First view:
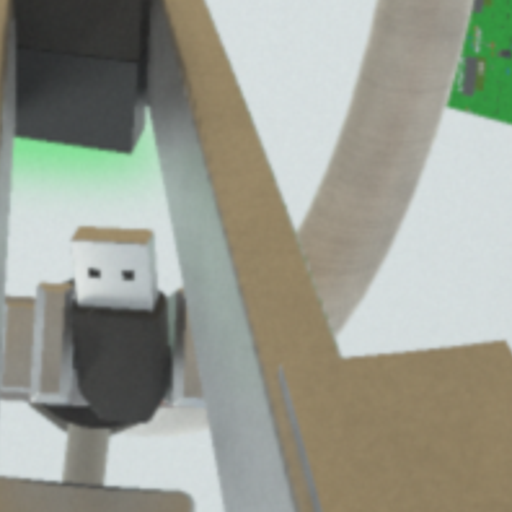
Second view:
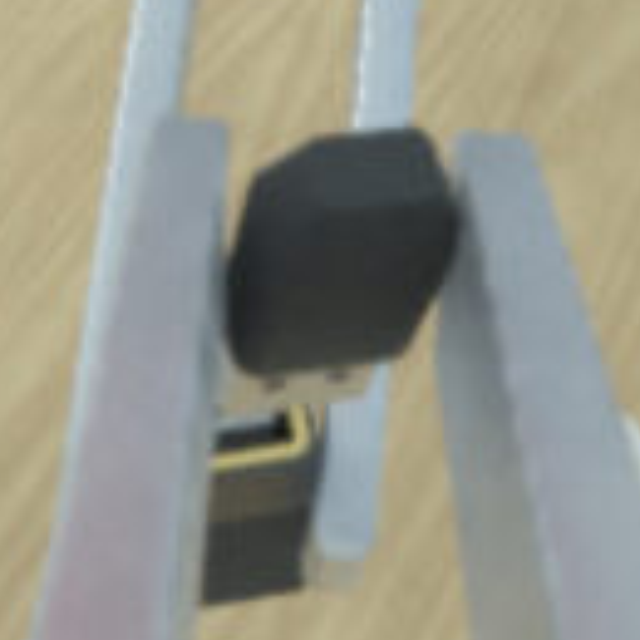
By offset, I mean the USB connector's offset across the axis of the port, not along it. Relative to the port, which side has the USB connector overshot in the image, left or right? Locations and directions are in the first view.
Right

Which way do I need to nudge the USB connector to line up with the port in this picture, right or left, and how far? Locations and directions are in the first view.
Left, 5.4 mm

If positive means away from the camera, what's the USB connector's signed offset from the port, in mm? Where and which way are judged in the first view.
+3.0 mm

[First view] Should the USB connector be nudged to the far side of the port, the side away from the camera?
No

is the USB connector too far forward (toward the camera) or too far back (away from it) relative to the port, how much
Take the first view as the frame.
too far back, 3.0 mm

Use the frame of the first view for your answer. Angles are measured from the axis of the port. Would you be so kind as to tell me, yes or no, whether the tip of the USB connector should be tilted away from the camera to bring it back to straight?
No

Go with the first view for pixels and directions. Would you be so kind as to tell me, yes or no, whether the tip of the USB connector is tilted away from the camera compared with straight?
Yes

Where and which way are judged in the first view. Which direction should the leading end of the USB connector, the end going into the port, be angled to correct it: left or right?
right

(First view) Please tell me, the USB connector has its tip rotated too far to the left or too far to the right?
Too far to the left.

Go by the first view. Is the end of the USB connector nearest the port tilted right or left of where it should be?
left
